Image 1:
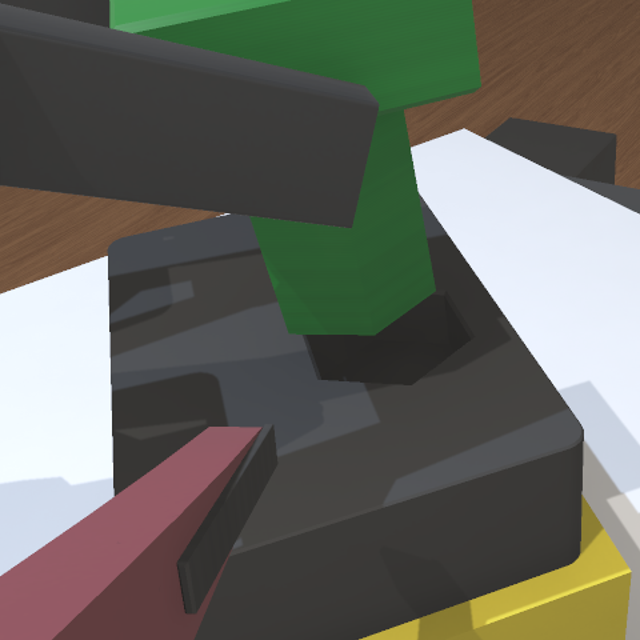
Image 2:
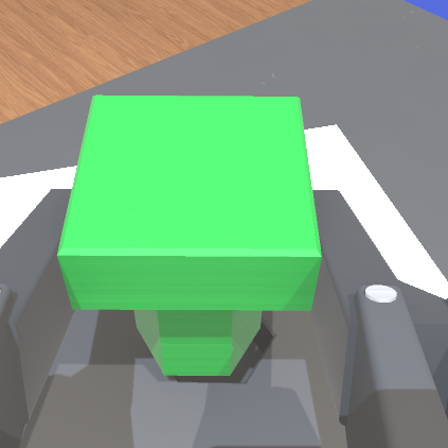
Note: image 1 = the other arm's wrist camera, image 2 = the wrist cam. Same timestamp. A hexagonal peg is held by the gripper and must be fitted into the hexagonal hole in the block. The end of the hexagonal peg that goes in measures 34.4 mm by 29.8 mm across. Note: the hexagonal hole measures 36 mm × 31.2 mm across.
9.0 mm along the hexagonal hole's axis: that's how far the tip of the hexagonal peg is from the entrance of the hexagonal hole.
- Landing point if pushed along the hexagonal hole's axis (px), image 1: (361, 326)
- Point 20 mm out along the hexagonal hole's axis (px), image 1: (371, 247)
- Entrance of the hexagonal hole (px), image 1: (386, 332)
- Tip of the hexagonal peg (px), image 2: (198, 327)
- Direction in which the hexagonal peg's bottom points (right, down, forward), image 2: [-0.01, 0.66, 0.75]
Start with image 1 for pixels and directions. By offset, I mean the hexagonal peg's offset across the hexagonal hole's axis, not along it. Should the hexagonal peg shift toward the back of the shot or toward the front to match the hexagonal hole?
Toward the front
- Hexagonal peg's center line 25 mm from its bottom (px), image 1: (324, 175)
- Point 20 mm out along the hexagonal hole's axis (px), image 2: (214, 290)
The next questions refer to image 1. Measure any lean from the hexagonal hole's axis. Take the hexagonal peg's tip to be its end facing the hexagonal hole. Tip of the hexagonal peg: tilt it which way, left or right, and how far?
3° to the left
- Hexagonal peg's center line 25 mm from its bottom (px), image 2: (196, 271)
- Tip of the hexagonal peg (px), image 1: (353, 290)
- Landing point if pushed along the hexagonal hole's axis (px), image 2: (198, 346)
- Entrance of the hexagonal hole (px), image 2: (212, 334)
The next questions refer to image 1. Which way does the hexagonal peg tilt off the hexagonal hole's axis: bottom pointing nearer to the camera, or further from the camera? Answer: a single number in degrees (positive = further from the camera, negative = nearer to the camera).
-1
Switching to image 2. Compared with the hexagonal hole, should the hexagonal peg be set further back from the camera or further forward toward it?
Further back
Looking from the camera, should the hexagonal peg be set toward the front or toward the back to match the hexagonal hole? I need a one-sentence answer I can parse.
It should be set toward the back.
